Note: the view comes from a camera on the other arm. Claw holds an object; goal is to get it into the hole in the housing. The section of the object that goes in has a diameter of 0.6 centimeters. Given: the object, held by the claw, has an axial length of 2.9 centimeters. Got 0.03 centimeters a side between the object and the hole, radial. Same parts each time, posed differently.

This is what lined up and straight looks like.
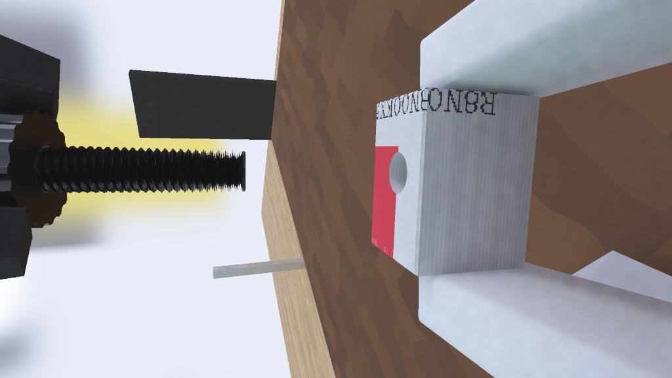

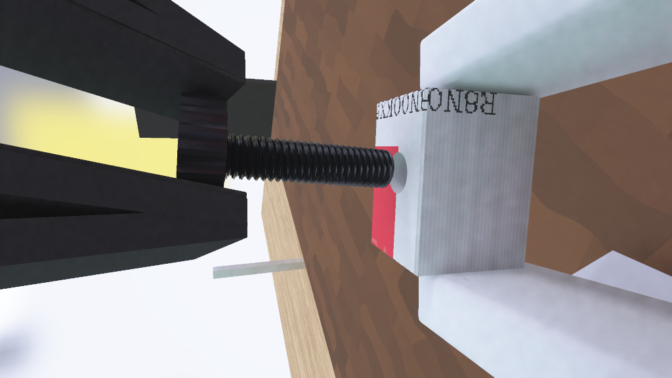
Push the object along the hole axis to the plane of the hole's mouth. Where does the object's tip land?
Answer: (401, 169)

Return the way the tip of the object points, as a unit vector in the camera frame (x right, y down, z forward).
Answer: [0.92, 0.05, 0.40]

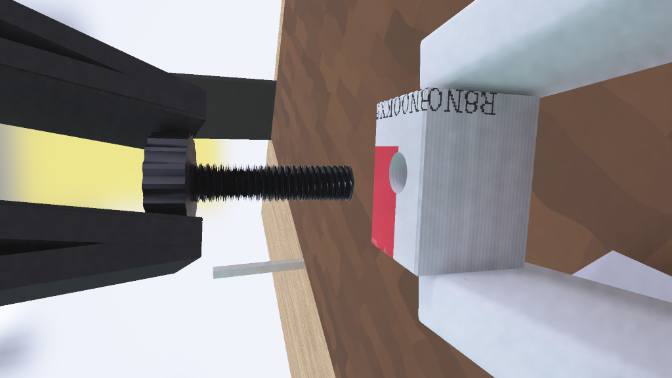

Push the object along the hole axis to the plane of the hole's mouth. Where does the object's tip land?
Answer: (388, 183)

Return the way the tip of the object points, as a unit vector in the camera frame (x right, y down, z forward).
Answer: [0.96, 0.00, 0.27]

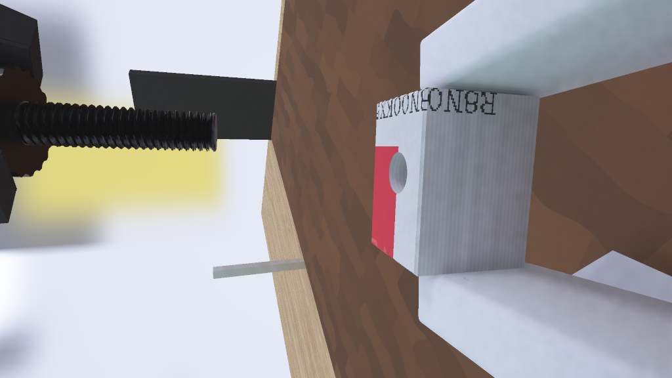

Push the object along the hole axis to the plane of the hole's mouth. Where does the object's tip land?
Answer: (386, 139)

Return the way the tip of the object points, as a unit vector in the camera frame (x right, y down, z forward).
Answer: [0.96, 0.01, 0.26]

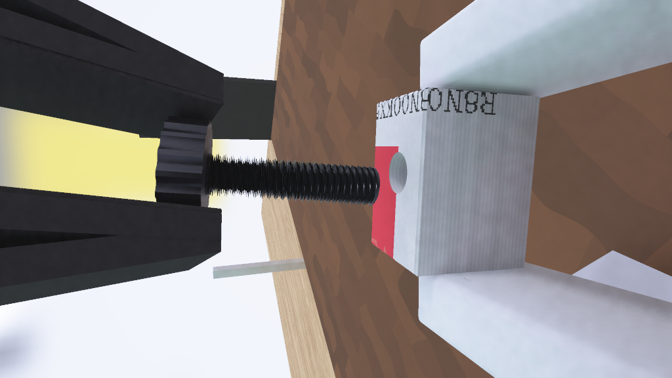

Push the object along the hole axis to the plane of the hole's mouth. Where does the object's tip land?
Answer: (400, 186)

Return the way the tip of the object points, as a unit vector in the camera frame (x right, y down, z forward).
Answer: [0.96, 0.07, 0.27]

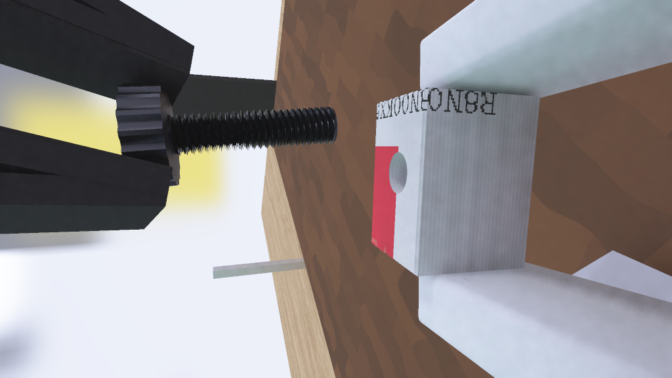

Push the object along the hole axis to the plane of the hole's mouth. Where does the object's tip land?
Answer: (388, 127)

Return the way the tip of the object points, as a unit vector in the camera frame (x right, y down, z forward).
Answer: [0.95, -0.12, 0.30]

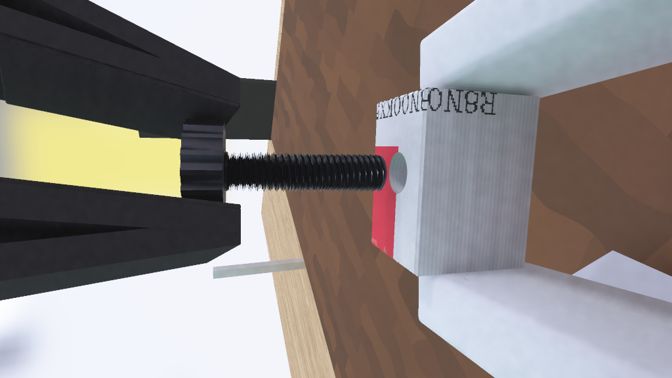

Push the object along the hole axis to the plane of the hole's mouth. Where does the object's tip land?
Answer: (393, 173)

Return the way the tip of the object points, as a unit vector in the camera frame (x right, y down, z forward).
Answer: [0.96, 0.00, 0.27]

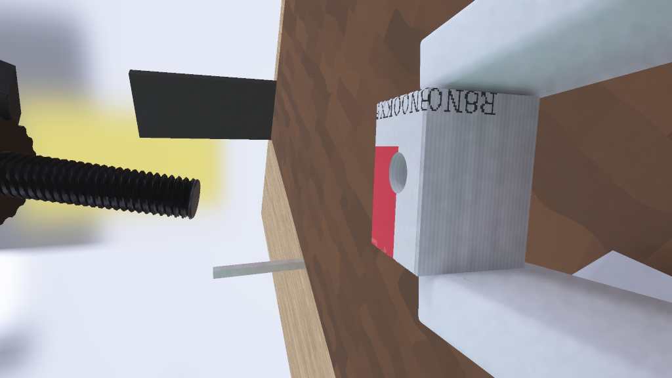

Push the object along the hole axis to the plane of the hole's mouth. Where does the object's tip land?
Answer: (391, 197)

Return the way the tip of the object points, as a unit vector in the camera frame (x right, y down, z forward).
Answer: [0.97, 0.15, 0.21]
